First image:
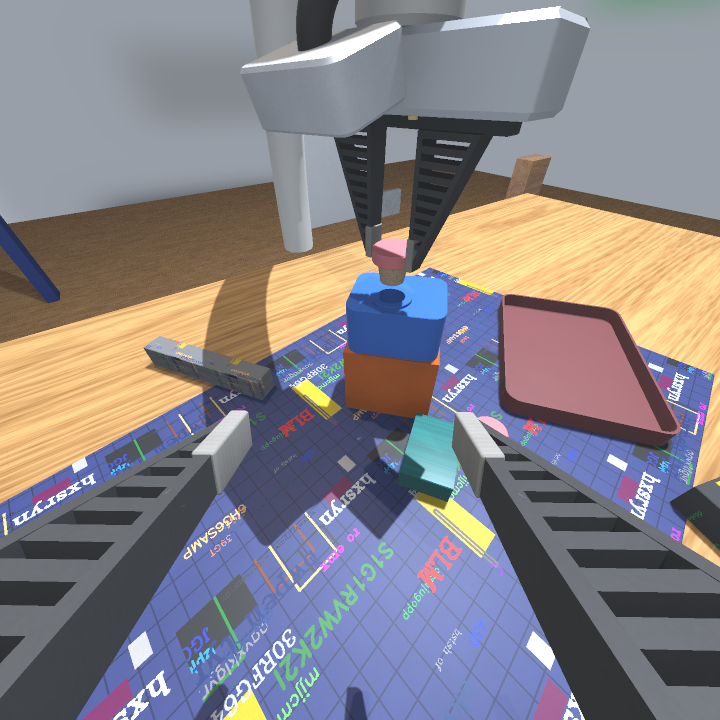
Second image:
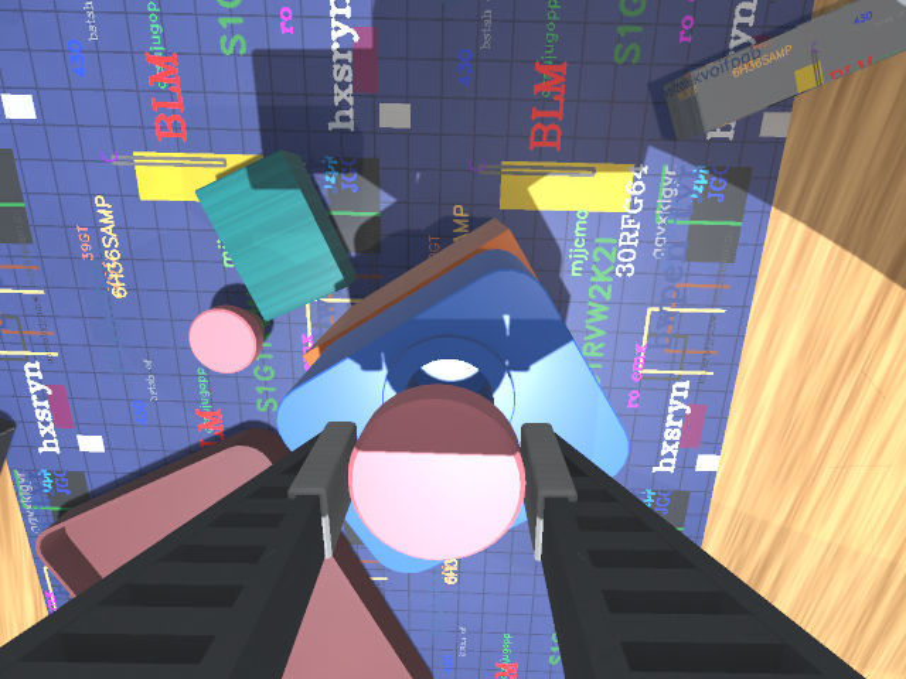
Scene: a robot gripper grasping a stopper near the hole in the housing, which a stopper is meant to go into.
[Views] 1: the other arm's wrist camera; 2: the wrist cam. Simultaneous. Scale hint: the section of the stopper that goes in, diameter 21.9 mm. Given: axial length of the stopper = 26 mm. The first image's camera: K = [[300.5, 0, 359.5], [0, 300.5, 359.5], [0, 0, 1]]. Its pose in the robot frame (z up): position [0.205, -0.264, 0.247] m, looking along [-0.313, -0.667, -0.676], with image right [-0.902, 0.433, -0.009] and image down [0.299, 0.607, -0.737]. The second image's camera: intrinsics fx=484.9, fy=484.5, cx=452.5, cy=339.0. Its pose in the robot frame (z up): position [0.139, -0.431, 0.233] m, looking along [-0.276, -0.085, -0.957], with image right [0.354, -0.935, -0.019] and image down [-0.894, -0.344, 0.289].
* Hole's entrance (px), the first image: (391, 295)
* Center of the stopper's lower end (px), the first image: (392, 279)
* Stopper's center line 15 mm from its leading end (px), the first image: (392, 261)
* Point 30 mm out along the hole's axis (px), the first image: (393, 259)
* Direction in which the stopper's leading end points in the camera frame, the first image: [0.03, 0.69, 0.72]
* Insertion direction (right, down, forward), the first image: [0.01, 0.74, 0.68]
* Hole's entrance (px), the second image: (448, 401)
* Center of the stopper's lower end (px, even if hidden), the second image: (444, 425)
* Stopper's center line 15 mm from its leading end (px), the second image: (440, 456)
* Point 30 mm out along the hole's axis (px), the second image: (444, 466)
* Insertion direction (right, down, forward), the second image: [0.02, -0.29, 0.96]
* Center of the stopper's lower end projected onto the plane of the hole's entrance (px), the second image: (446, 398)
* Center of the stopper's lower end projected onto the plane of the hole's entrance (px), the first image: (390, 296)
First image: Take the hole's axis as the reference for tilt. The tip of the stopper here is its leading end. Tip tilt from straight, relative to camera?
3.8° away from the camera.
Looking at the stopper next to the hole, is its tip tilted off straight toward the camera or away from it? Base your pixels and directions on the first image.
Its tip is tilted off away from the camera.
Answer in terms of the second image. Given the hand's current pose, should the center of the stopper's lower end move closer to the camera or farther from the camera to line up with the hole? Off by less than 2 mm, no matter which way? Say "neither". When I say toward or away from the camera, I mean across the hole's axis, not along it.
neither
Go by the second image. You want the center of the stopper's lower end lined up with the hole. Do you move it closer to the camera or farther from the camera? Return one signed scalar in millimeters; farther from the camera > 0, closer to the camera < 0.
0.8
